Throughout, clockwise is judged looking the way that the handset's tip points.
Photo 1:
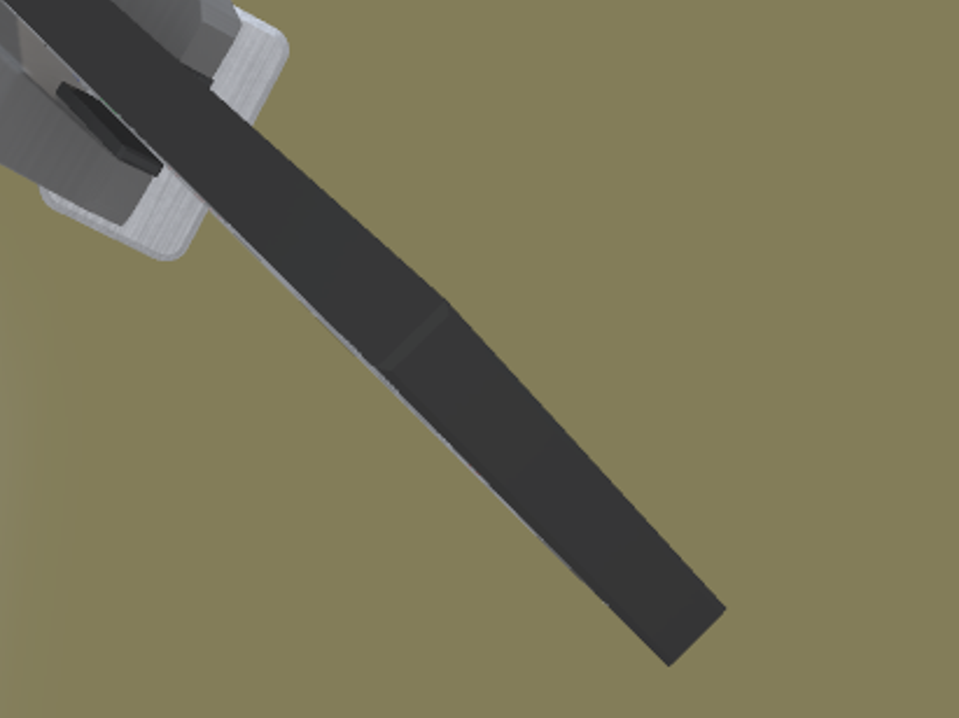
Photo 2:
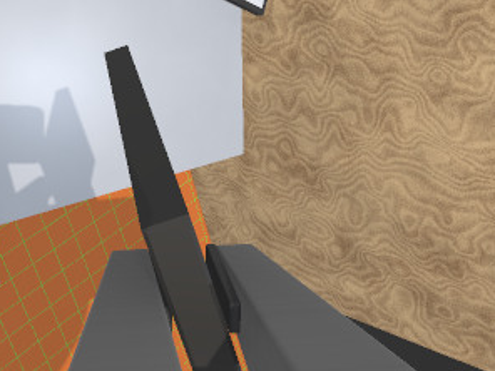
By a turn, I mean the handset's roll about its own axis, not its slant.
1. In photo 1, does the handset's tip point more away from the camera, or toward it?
Toward

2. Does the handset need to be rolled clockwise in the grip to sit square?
Yes
